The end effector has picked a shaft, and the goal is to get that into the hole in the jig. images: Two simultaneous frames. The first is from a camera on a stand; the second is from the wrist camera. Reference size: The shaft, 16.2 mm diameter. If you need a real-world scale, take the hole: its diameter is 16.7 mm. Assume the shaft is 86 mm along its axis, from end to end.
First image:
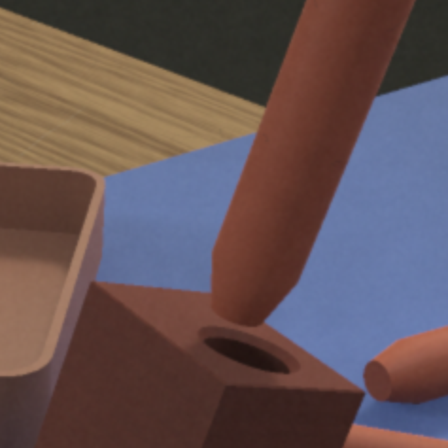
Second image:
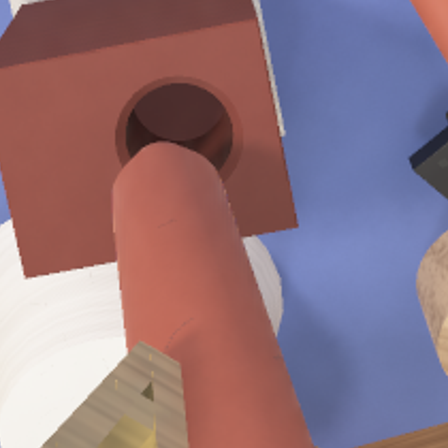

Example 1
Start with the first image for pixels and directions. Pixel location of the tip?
[236, 313]
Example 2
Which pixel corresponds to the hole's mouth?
[249, 349]
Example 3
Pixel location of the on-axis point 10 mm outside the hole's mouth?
[268, 299]
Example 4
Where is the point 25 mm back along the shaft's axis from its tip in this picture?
[286, 187]
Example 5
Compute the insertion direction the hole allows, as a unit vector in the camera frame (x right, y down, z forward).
[-0.27, 0.88, 0.38]
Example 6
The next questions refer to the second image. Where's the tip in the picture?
[161, 173]
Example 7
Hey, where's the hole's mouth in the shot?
[179, 138]
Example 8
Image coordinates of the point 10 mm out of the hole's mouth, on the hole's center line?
[179, 160]
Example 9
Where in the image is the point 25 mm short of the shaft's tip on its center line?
[179, 250]
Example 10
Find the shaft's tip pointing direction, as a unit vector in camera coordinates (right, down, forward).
[-0.10, -0.18, 0.98]
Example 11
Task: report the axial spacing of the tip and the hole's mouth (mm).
6 mm
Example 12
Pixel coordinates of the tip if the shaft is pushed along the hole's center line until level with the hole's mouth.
[162, 161]
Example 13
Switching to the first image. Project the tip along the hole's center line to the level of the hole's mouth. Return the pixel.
[226, 340]
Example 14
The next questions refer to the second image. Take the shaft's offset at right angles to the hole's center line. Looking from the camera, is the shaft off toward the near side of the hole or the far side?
Far side
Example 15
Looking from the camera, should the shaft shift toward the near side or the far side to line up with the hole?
Near side
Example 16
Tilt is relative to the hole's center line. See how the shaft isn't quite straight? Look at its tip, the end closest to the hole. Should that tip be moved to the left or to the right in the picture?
Right
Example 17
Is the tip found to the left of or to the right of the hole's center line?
Left
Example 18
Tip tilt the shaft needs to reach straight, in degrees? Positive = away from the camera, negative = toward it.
+3°
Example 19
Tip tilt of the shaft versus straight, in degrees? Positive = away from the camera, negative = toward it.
-3°
